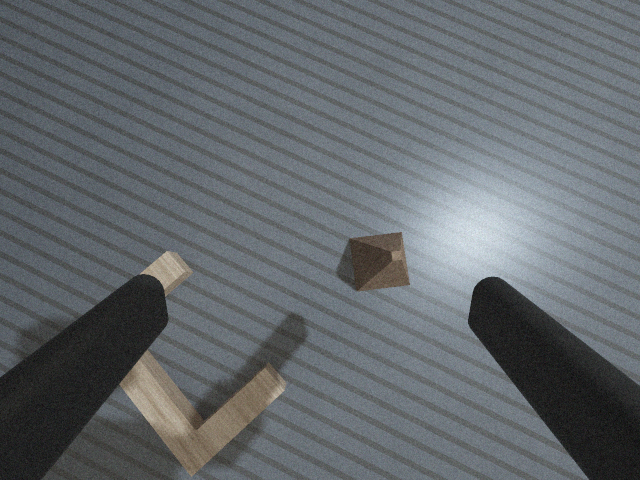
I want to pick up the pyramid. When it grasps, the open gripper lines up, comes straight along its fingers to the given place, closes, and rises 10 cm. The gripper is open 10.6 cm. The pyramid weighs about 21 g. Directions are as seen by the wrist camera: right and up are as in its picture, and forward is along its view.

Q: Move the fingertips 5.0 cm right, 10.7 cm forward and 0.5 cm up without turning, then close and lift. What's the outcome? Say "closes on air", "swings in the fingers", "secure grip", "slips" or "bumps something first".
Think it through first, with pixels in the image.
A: Open fingertips: (314, 264) and (469, 265)
Their height above the table: 2.6 cm
Way in: clear.
The fingers overlap it by 2.4 cm from their tips.
Width at the pads: 2.4 cm
Once gripped, the pads press on it about 20° from head-on.
Weight: about 21 g
Center of mass: (383, 260)
The pads can hold that.
Answer: secure grip
